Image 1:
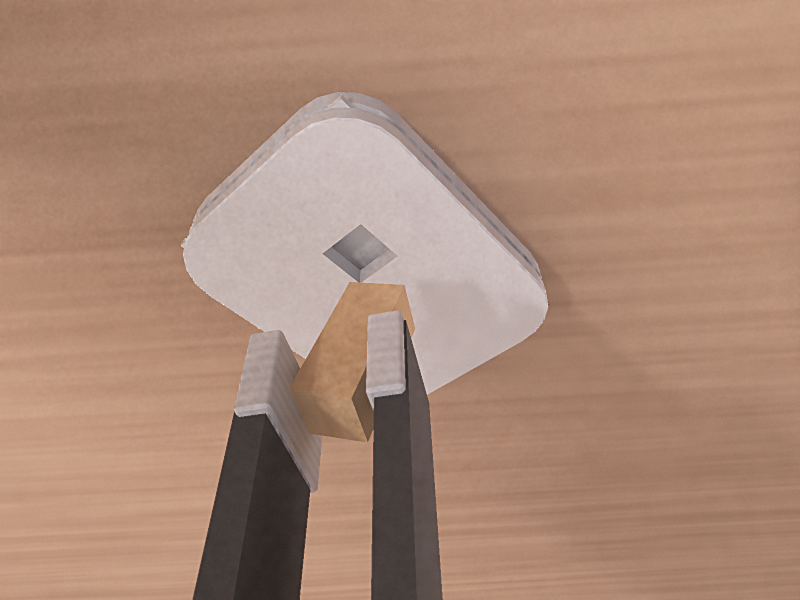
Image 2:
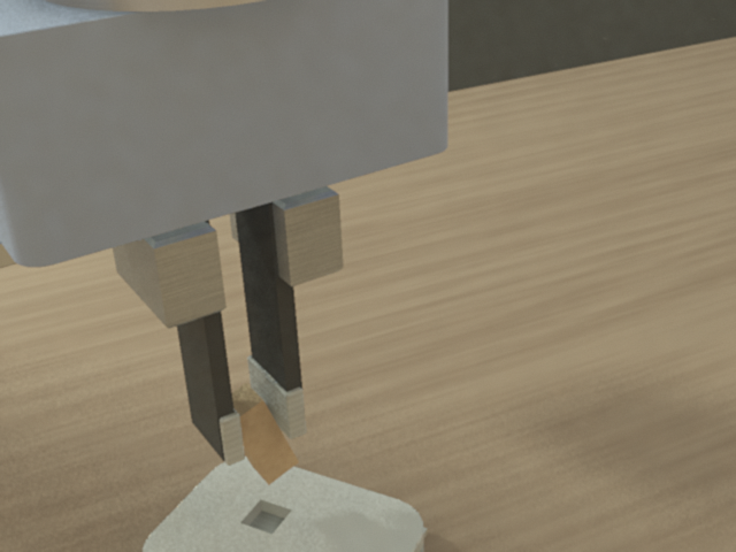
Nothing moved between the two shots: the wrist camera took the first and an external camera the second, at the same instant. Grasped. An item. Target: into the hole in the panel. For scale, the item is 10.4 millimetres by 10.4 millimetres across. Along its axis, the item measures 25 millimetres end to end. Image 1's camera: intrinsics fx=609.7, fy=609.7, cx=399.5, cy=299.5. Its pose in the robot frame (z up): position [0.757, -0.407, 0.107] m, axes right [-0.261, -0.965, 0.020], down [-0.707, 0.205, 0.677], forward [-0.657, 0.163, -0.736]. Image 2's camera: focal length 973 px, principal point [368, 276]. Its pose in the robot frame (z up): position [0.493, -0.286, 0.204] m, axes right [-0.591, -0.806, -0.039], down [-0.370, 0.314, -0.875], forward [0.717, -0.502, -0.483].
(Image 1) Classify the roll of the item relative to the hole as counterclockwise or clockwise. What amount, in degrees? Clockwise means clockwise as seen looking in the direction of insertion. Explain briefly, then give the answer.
Across its tip, its midline runs from [356, 303] to [410, 307]
Matched to the hole, that would run from [363, 314] to [403, 296]
So it's rolled about 30° clockwise
Answer: 30° clockwise
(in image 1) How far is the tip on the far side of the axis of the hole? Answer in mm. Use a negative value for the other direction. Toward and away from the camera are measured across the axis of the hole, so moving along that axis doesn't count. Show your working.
Image 1: tip at [382, 305], hole at [360, 254]
Image 2: tip at [275, 464], hole at [266, 516]
Let g be the gap along the axis, d the offset away from image 1's camera, and s the offset to the right in image 1
s ≈ 4.5 mm
In image 1 it looks 8.9 mm out along the axis: 0.62 g + 0.78 d - 0.02 s = 8.9
In image 2 it looks 13.7 mm out along the axis: 0.74 g - 0.66 d + 0.1 s = 13.7
Solving: g = 16.5 mm, d = -1.6 mm
Answer: -1.6
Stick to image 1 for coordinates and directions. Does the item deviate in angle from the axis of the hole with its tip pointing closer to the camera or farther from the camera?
closer
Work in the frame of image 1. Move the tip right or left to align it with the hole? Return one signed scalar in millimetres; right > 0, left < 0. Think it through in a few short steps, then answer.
Tip at [382, 305], hole at [360, 254]
Gap along the axis ≈ 16.5 mm
Pushed straight in, it lands at [382, 249]
Its miss has a component of 22.6 px right
Scale that way ≈ 4.99 px/mm
Offset = 22.6 / 4.99 = 4.5 mm
Answer: -4.5
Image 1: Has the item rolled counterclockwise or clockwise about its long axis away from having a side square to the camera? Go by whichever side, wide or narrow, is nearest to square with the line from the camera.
counterclockwise
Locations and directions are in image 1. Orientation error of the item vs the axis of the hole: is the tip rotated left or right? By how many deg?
19° right
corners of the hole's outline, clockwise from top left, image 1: [322, 253], [360, 223], [398, 256], [359, 283]
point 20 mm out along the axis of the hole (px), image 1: [357, 325]
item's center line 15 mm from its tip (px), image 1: [353, 366]
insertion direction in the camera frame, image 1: [-0.02, -0.68, 0.74]
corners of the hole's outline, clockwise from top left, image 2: [260, 499], [292, 510], [272, 534], [240, 522]
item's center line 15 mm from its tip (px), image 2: [254, 428]
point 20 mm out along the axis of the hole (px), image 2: [259, 461]
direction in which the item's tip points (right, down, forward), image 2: [0.33, 0.75, 0.57]
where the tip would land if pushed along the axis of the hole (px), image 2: [280, 508]
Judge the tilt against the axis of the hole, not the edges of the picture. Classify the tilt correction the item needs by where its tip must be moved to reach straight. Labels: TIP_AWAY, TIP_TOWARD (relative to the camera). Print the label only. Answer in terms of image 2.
TIP_TOWARD
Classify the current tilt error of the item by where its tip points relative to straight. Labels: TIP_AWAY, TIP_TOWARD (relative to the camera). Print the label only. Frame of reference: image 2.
TIP_AWAY
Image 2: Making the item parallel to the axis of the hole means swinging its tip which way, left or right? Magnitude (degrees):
18° left
